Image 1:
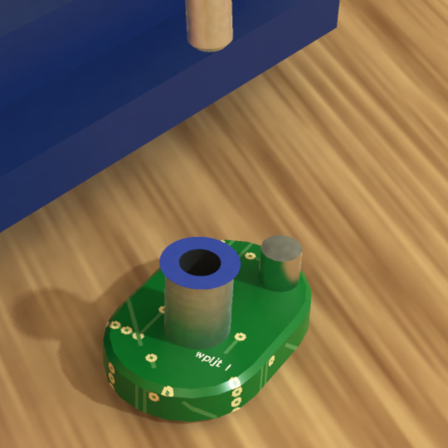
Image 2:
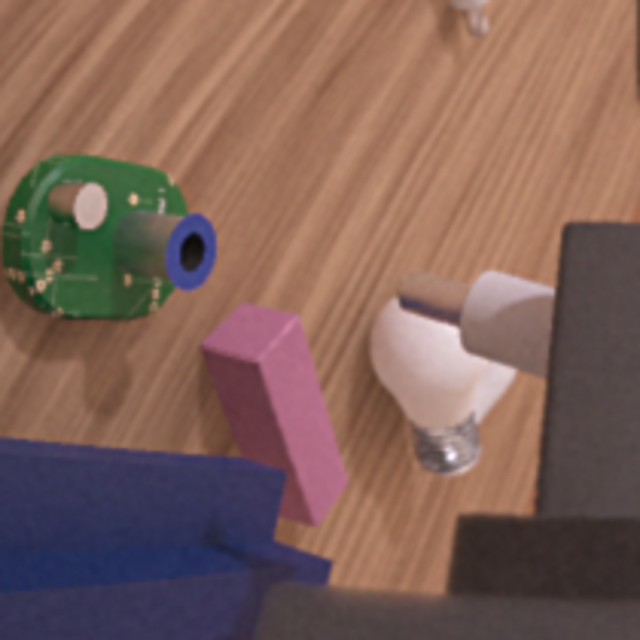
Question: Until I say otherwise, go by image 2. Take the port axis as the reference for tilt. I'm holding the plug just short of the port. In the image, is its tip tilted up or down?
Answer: Up

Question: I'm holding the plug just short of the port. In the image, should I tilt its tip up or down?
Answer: Down

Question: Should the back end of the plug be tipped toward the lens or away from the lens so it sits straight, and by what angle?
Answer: Away from the lens, 2°

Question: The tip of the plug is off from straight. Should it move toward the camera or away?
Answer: toward

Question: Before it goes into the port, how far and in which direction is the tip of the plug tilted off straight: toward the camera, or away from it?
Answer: 2° away from the camera
